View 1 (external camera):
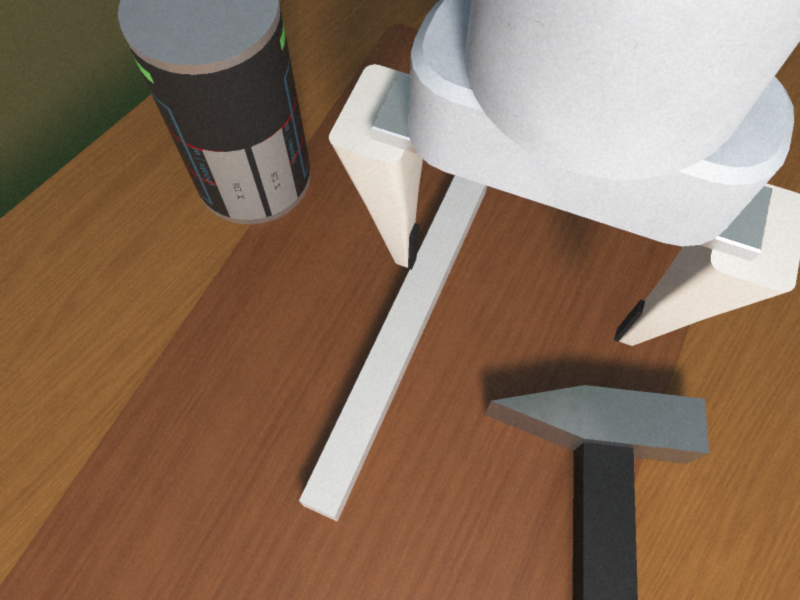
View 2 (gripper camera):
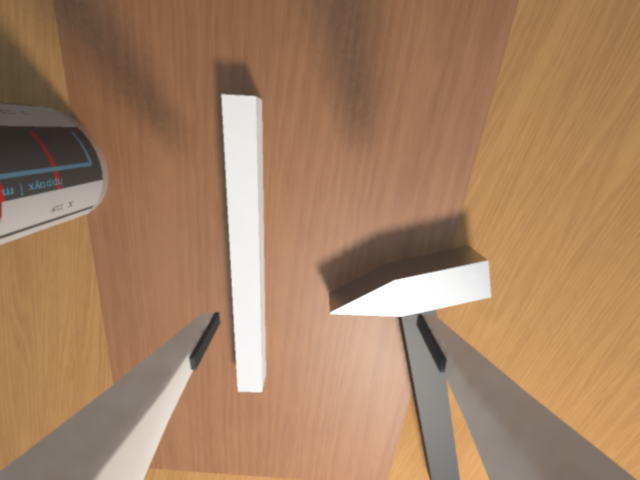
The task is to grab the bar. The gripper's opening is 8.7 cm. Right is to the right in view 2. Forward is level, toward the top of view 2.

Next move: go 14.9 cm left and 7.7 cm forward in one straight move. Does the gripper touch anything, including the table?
Yes.
